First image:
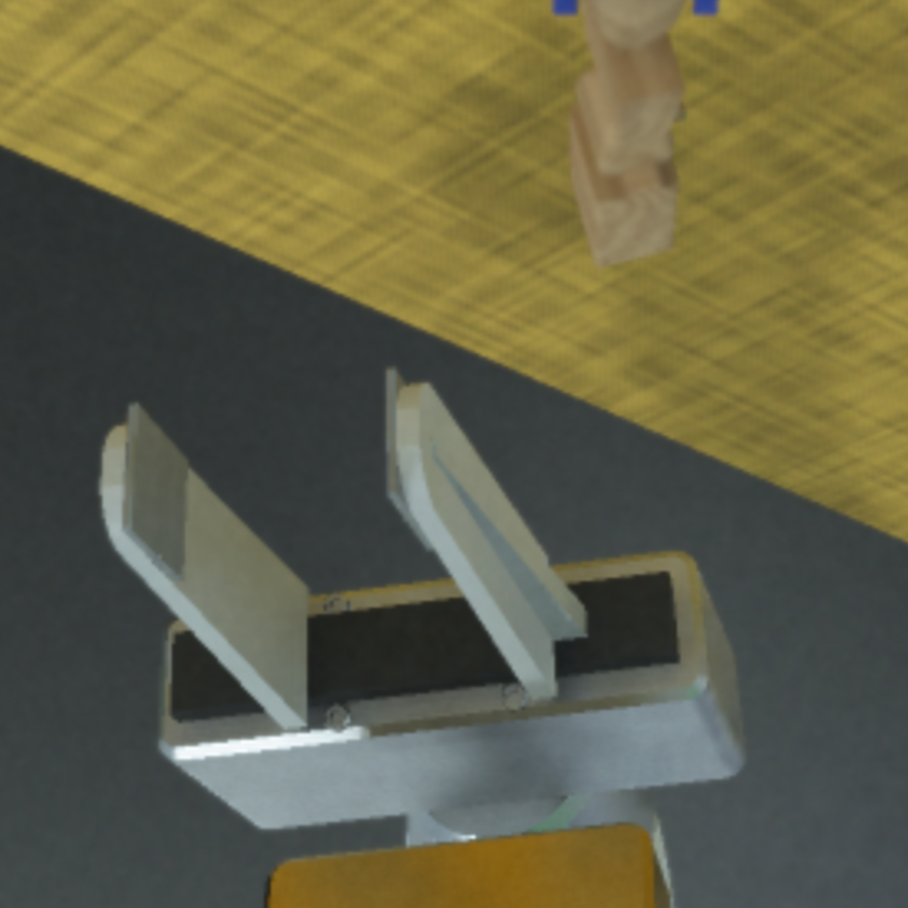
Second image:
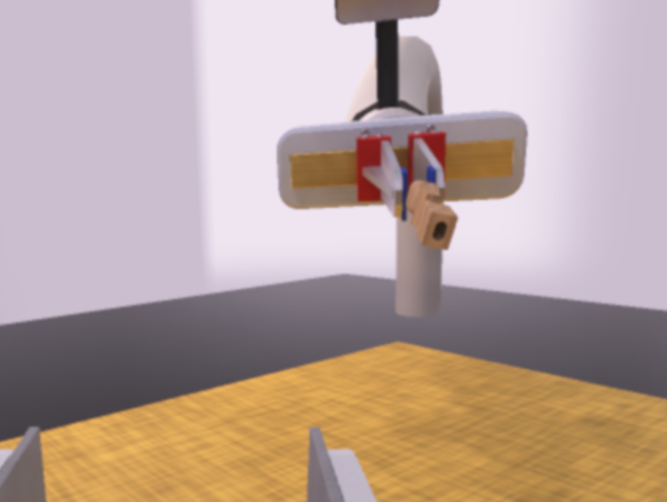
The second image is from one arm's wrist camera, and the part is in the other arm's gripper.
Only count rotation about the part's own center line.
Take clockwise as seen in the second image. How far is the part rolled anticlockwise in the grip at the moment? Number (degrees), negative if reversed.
-15

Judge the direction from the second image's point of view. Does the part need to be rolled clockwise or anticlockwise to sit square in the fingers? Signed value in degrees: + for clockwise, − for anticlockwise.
-15

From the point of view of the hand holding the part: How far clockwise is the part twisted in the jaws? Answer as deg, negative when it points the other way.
-15

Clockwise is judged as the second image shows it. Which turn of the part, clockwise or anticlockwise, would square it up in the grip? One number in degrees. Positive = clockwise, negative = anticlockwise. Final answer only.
-15

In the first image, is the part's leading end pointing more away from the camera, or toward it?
Away
